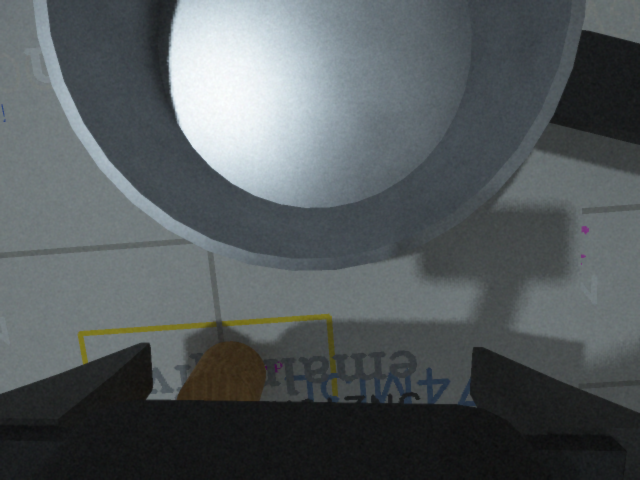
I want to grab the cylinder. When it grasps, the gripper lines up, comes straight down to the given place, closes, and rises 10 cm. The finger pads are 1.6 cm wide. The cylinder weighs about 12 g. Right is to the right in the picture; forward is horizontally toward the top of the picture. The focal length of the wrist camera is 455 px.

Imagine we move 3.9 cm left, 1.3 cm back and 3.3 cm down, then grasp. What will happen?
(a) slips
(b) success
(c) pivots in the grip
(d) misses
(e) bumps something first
b

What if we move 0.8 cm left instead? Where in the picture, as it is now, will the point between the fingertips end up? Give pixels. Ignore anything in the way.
(285, 367)

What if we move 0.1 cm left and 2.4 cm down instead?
(311, 338)

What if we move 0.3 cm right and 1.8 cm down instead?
(321, 345)

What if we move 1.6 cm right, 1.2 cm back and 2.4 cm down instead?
(355, 368)
